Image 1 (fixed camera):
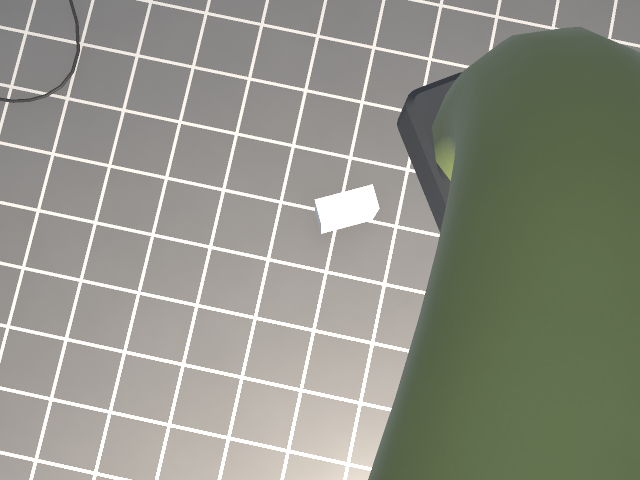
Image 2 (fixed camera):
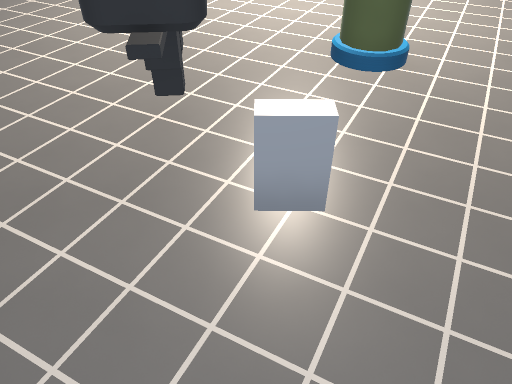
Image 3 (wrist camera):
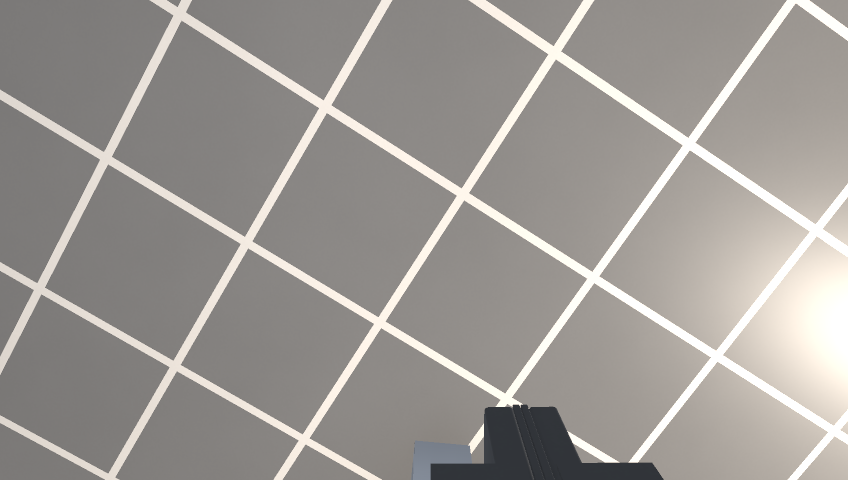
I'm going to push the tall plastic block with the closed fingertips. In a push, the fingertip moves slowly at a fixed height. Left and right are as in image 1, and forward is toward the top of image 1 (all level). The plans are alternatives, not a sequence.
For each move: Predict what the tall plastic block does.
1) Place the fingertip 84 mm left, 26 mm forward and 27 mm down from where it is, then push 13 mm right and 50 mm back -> It starts to tip over.
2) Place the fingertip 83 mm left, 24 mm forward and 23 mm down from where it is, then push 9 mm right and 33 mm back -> It starts to tip over.
